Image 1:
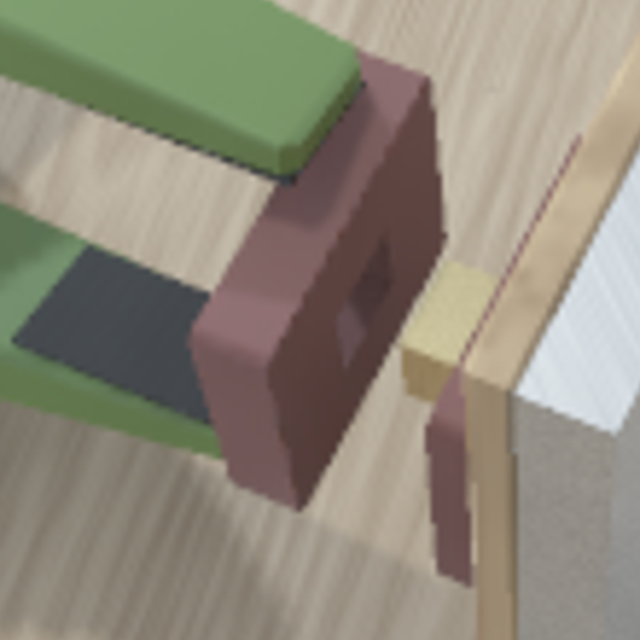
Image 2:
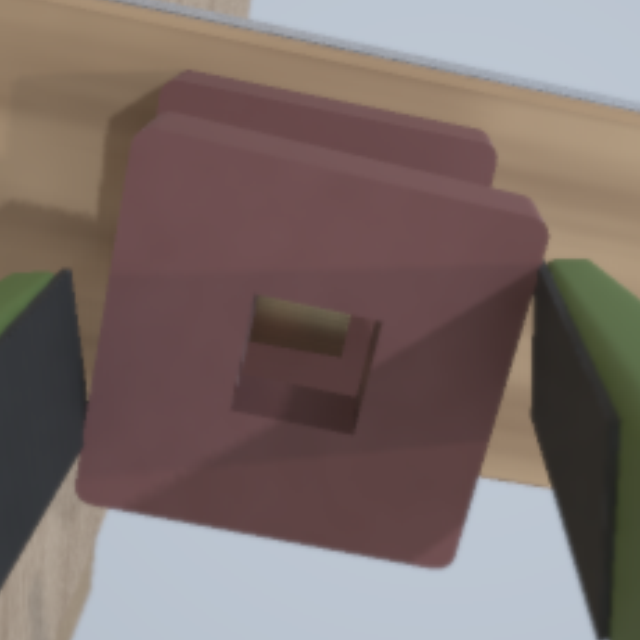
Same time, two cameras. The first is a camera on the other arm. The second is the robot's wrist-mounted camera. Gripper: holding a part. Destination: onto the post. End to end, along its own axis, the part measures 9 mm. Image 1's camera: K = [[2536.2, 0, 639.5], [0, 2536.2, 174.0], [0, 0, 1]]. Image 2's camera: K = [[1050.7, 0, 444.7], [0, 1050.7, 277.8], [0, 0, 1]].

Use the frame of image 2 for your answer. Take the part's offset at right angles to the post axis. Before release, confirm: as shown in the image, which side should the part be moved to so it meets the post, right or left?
Left
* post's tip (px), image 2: (298, 300)
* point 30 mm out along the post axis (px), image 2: (271, 418)
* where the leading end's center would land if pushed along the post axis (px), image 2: (315, 309)
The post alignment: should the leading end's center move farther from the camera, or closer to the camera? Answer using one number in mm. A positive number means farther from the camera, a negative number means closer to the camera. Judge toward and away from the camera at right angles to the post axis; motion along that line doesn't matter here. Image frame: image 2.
-0.7
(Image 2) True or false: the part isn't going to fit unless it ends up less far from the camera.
True
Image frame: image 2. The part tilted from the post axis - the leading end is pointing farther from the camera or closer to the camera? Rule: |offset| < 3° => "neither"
neither
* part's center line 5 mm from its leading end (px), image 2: (308, 350)
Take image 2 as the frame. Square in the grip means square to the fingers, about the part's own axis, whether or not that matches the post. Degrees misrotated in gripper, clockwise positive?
+15°
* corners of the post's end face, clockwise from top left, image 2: (254, 240), (361, 260), (341, 357), (237, 339)
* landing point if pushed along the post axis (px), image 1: (421, 323)
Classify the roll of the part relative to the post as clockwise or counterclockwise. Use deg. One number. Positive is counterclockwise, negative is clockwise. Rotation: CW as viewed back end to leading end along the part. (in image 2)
-2
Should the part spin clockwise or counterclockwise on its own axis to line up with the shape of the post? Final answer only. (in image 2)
counterclockwise
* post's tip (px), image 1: (425, 326)
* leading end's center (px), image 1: (365, 300)
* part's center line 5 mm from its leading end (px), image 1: (326, 284)
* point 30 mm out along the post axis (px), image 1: (191, 232)
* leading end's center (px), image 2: (311, 332)
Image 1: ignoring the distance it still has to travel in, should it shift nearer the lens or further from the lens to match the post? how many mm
further from the lens, 2.2 mm
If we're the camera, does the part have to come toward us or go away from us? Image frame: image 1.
away from us
